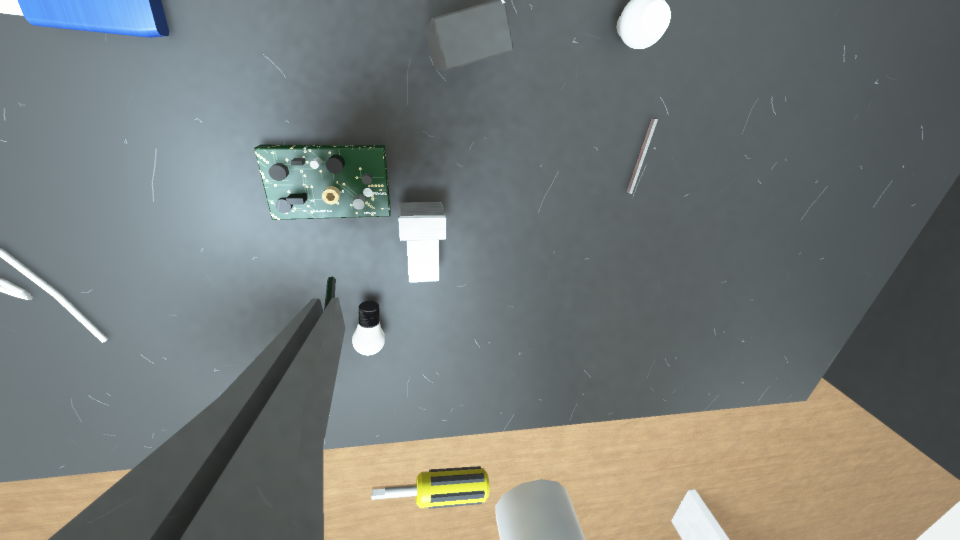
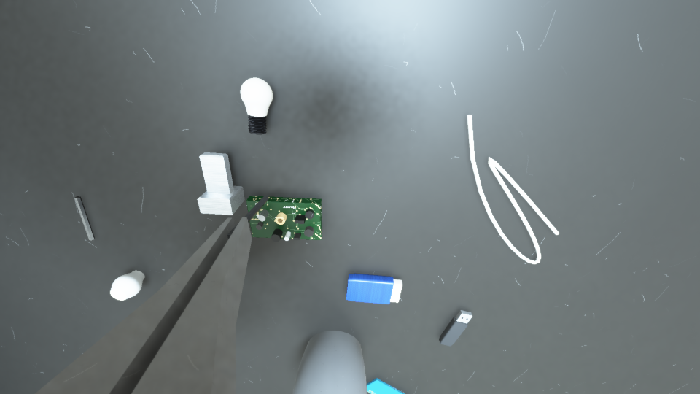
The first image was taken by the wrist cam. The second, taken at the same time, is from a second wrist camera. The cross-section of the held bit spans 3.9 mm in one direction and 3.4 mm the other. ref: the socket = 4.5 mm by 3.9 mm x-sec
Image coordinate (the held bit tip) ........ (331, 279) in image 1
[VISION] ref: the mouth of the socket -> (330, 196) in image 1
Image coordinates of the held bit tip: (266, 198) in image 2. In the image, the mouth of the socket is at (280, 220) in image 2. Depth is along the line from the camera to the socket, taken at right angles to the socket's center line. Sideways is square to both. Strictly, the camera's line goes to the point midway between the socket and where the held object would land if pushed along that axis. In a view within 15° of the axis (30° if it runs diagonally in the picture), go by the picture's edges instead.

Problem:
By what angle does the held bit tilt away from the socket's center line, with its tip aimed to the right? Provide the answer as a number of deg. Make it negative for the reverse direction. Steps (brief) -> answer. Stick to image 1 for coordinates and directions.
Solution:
Tip at (331, 279)
10 mm back along its center line: (330, 290)
If it were straight, that would be at (327, 290)
The difference has a component of 2.5 px to the right
At about 2.36 px/mm, that's 2.5 / 2.36 = 1.1 mm
Its back end leans asin(1.1 / 10) = 6° that way, so its tip points to the left
Answer: -6
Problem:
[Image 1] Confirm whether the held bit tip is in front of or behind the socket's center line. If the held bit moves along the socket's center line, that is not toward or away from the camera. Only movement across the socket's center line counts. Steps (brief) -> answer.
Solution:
Image 1: tip at (331, 279), socket at (330, 196)
Image 2: tip at (266, 198), socket at (280, 220)
Let g be the gap along the axis, d the offset away from image 1's camera, and s the offset to the right in image 1
s ≈ 15.1 mm
In image 1 it looks 34.0 mm out along the axis: 0.35 g + 0.93 d - 0.1 s = 34.0
In image 2 it looks -9.6 mm out along the axis: 0.6 g - 0.8 d - 0.03 s = -9.6
Solving: g = 23.7 mm, d = 29.2 mm
Answer: behind
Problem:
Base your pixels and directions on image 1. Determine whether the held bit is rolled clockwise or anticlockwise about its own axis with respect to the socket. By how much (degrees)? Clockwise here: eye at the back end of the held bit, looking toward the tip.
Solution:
Unclear from this view: somewhere between 8 degrees clockwise and 23 degrees anticlockwise. I'd look again from closer, or from another side.
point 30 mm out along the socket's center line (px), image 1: (317, 218)
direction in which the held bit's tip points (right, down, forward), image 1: [-0.31, -0.46, 0.83]
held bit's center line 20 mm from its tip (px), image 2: (251, 213)
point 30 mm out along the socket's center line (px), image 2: (268, 244)
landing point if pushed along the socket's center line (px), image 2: (276, 182)
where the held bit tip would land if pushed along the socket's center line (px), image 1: (339, 257)
